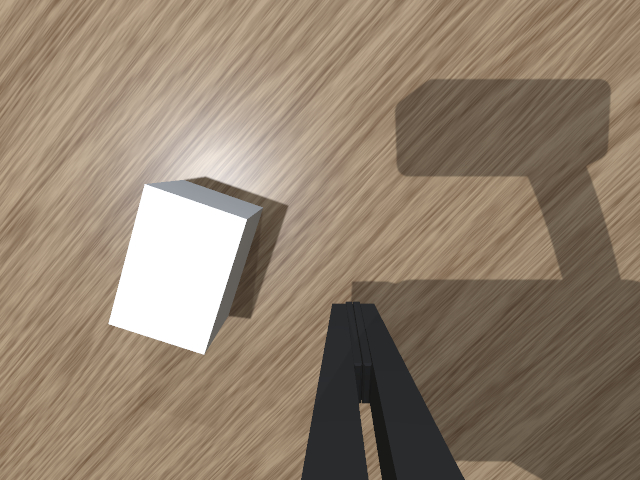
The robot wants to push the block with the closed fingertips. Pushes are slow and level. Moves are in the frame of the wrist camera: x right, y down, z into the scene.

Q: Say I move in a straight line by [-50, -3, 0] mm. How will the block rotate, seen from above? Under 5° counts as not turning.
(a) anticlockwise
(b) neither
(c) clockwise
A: c

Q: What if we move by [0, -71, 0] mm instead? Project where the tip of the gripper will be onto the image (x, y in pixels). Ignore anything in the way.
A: [352, 102]

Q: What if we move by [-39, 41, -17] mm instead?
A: [223, 472]
